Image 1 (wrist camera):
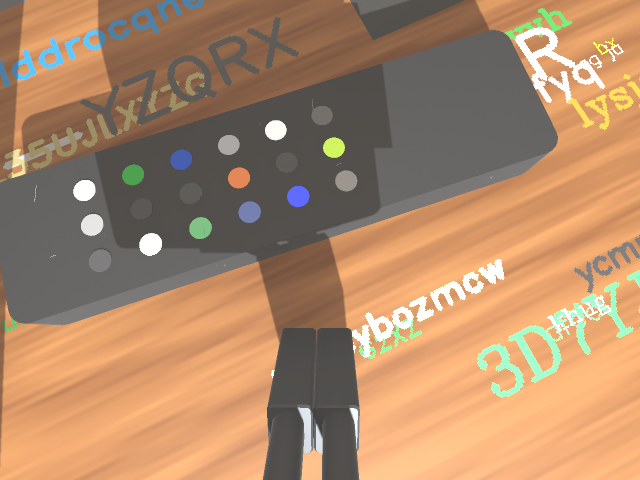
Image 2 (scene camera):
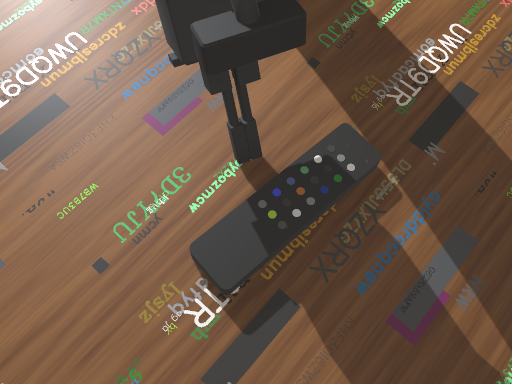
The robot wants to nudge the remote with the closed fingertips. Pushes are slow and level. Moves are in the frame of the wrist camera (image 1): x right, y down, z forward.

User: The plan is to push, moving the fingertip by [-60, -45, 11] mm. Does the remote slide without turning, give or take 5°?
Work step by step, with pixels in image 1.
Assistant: The push goes from [316, 347] to [144, 210].
In image 1, it goes mostly left.
The center of mass is at [278, 177]. Projected to the push's height, it's at [279, 182].
The push's line passes below the center of mass.
Pushing left, below the center of mass, turns it clockwise.
Answer: No.
